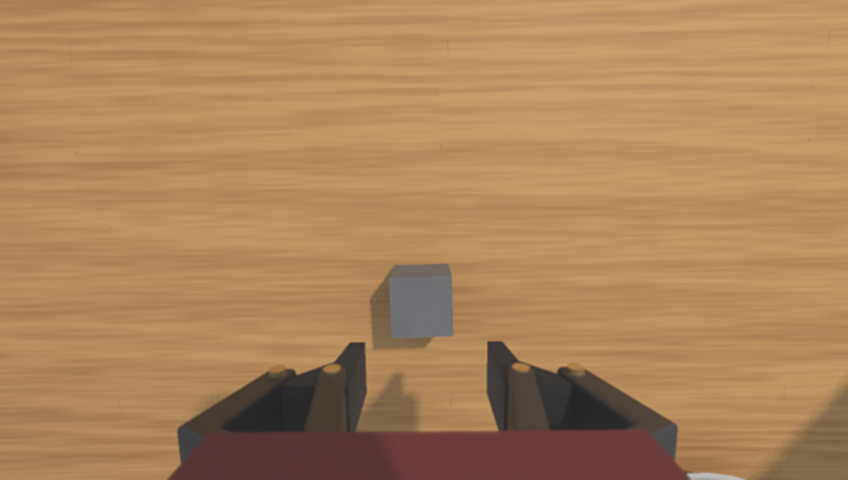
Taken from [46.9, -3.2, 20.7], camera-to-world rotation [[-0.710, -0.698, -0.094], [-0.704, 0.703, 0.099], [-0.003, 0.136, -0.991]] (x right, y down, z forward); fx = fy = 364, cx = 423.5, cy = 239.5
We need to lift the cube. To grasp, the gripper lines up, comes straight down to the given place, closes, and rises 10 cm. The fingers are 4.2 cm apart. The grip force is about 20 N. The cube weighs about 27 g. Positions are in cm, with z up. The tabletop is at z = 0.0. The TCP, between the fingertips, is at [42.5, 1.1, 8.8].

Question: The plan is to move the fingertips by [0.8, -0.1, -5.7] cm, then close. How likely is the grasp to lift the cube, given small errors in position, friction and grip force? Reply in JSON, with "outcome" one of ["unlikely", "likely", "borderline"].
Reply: {"outcome": "borderline"}

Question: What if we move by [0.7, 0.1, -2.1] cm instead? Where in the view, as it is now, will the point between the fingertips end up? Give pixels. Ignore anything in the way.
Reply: [411, 333]

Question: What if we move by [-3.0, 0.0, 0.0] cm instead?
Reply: [486, 423]

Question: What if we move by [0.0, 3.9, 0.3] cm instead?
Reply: [348, 446]

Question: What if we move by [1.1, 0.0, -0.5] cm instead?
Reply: [404, 341]

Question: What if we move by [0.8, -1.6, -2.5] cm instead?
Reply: [440, 299]

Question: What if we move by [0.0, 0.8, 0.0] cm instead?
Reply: [411, 382]

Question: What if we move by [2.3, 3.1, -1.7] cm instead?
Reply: [330, 361]

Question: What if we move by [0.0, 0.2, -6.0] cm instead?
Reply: [423, 313]
